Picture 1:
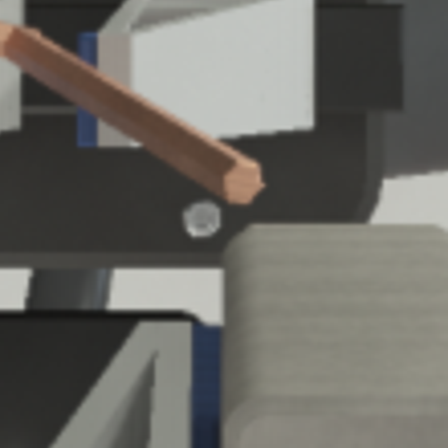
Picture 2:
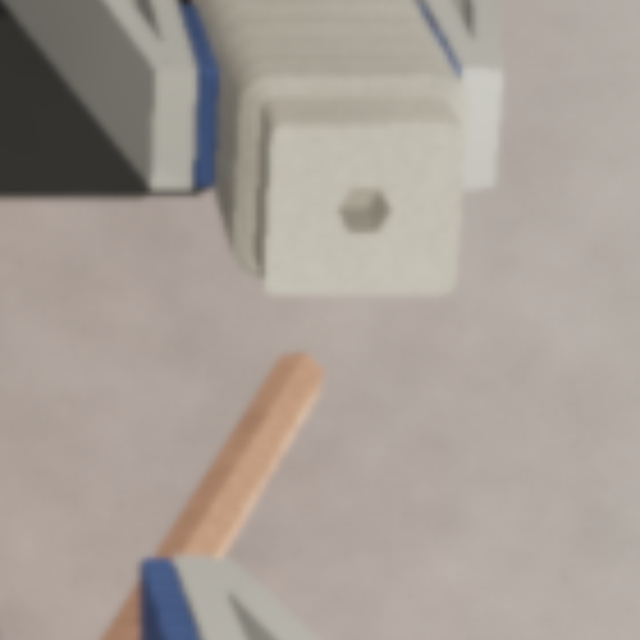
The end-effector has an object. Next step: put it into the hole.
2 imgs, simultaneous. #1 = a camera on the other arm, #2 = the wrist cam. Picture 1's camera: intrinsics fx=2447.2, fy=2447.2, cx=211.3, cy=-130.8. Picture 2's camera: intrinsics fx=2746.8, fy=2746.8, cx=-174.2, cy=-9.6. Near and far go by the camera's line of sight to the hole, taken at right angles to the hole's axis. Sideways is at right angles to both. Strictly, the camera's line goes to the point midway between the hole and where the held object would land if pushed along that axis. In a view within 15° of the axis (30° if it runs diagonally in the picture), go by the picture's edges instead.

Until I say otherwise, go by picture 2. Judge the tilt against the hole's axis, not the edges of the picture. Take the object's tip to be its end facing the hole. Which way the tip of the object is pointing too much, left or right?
It points too much to the right.
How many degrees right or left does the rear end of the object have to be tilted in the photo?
21.2° right.
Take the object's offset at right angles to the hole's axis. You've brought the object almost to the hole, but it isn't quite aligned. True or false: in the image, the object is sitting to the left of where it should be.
True
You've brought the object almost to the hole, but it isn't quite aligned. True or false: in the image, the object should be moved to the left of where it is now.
False
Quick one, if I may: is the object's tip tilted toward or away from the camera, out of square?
Away
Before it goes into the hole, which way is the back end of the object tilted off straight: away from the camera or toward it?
The back end is tilted 9.3° toward the camera.
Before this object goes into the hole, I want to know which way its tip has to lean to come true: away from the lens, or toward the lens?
Toward the lens
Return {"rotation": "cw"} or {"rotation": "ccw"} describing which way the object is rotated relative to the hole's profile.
{"rotation": "ccw"}
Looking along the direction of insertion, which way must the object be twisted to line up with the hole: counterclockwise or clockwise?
clockwise
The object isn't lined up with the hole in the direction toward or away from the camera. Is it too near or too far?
Too far
